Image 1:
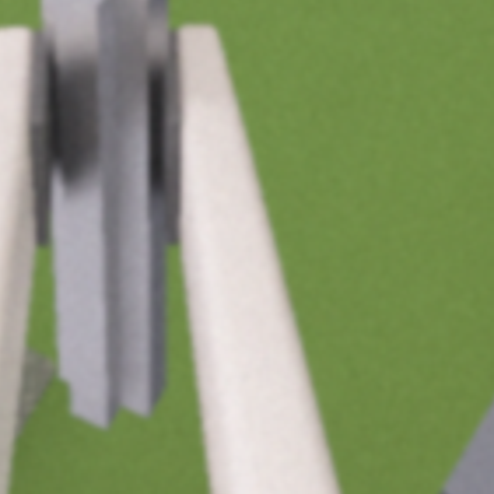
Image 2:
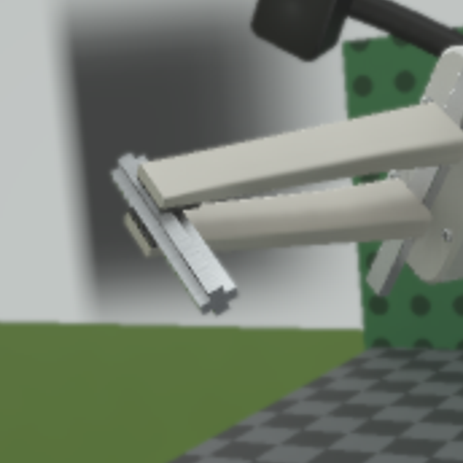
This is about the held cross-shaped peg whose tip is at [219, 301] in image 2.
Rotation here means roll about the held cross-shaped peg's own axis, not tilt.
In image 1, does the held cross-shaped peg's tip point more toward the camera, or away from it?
away

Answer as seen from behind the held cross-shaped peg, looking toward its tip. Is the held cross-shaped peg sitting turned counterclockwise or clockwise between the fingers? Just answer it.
clockwise

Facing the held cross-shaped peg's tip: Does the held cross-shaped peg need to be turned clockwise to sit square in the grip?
yes
